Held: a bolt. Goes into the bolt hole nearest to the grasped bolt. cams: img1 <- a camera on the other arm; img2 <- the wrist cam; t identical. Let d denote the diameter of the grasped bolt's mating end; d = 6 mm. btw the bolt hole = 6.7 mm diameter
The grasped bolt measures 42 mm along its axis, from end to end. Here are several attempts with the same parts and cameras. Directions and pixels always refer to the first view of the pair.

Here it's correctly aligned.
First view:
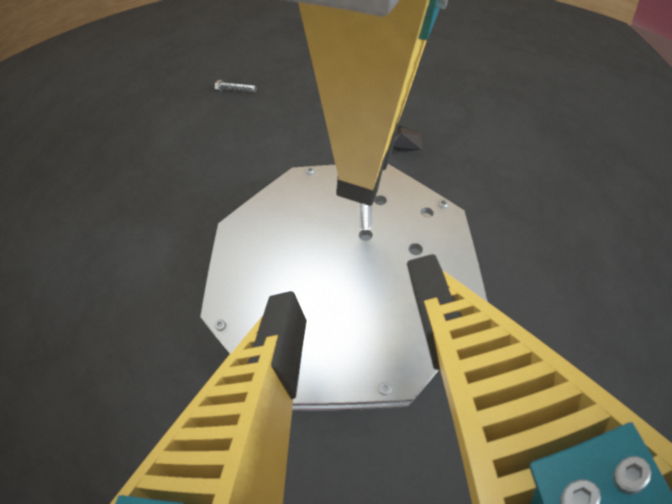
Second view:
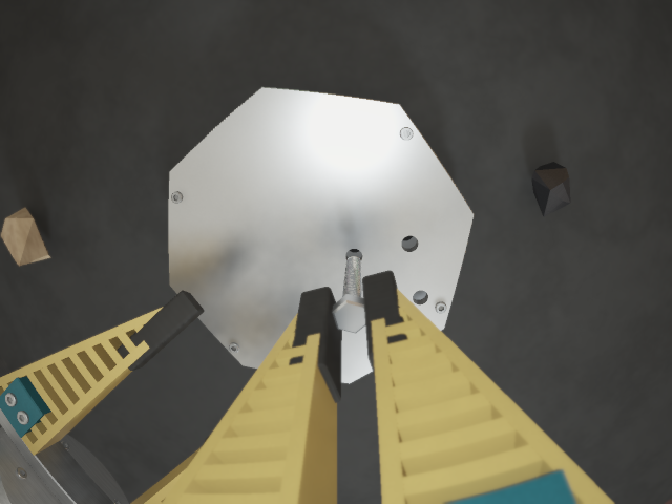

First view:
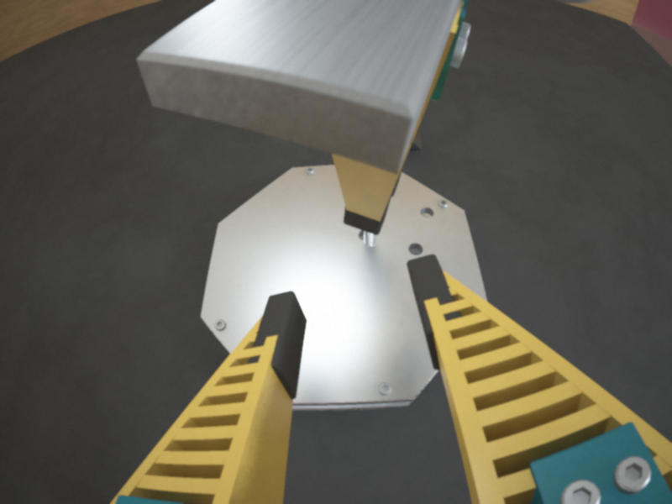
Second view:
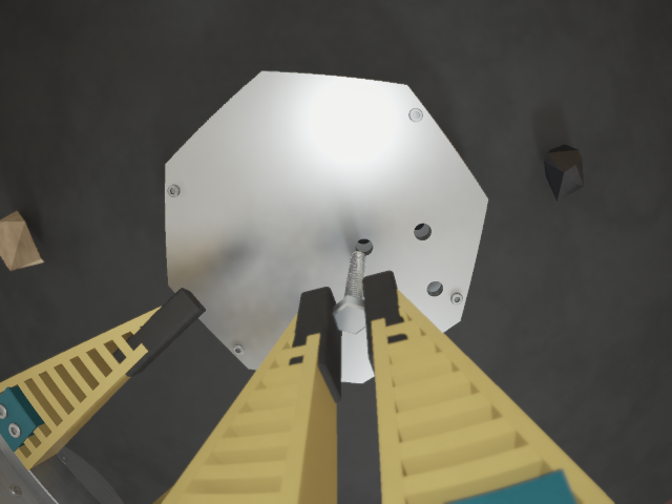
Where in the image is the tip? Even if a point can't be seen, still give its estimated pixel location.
(370, 241)
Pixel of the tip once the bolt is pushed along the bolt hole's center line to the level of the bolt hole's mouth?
(370, 242)
